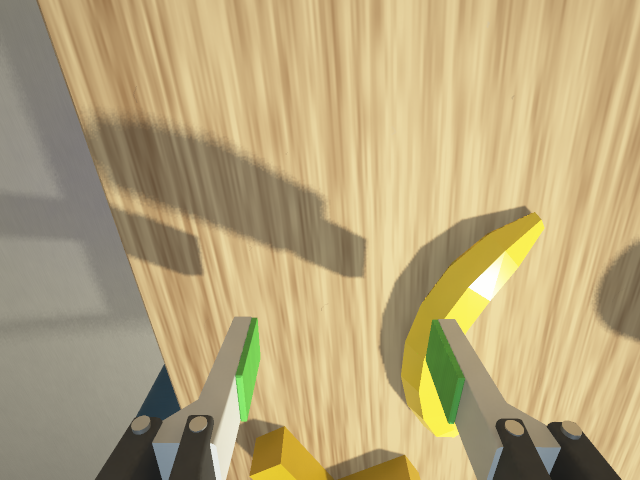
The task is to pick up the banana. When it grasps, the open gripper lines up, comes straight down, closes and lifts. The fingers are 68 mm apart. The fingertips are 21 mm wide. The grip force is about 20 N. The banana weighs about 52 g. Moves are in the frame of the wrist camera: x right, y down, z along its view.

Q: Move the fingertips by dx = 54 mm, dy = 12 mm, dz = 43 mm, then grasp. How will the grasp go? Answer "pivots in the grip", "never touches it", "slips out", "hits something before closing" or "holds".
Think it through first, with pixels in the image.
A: Open fingertips: (377, 338) and (508, 340)
Their height above the table: 7 mm
Way in: clear.
The fingers overlap it by 16 mm from their tips.
Width at the pads: 28 mm
Once gripped, the pads press on it about 5° from head-on.
Weight: about 52 g
Center of mass: (446, 344), 8 mm horizontally from the middle of where it's gripped
The pads can hold that.
Answer: holds
